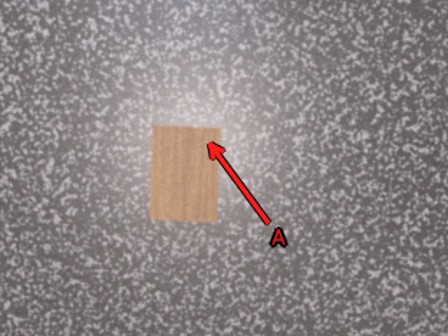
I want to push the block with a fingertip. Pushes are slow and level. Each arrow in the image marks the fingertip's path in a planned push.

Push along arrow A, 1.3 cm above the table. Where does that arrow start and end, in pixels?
From [267, 222] to [210, 145]

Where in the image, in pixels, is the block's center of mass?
[185, 173]

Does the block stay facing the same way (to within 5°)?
No
